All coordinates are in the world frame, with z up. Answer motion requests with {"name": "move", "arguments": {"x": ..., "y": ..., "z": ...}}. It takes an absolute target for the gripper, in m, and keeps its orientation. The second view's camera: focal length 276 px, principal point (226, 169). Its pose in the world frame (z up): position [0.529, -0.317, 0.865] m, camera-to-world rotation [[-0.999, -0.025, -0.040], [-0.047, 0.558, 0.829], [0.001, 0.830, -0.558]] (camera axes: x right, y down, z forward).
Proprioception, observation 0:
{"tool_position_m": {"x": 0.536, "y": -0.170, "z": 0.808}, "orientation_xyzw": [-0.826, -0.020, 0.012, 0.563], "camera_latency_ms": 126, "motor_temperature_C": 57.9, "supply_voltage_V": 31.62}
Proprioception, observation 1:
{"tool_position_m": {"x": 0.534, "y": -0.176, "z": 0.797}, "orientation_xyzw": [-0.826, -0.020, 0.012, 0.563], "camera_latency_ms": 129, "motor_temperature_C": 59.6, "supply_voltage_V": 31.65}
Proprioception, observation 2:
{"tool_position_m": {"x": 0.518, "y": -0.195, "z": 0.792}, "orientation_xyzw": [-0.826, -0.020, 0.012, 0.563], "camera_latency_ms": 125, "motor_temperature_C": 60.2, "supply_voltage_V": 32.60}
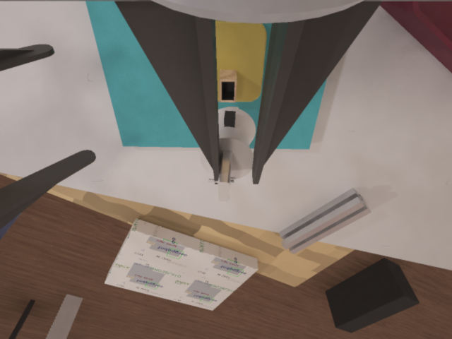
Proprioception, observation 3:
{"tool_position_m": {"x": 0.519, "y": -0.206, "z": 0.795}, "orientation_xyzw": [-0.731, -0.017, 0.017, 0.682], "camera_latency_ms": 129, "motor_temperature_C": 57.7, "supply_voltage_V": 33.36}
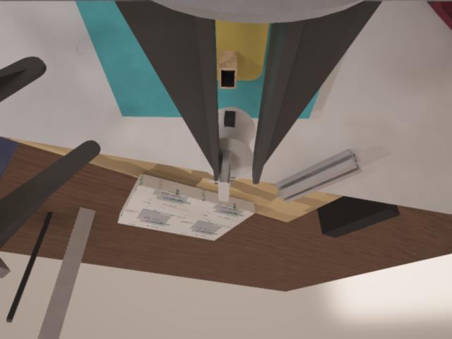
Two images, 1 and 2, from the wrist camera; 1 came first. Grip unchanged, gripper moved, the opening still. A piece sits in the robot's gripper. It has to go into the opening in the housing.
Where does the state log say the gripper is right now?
{"x": 0.519, "y": -0.206, "z": 0.795}

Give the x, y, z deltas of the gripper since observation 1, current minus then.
{"x": -0.015, "y": -0.030, "z": -0.002}

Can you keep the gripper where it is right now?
{"name": "move", "arguments": {"x": 0.519, "y": -0.206, "z": 0.795}}

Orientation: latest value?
[-0.731, -0.017, 0.017, 0.682]

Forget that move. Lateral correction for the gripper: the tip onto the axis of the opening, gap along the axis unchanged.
{"name": "move", "arguments": {"x": 0.522, "y": -0.206, "z": 0.795}}
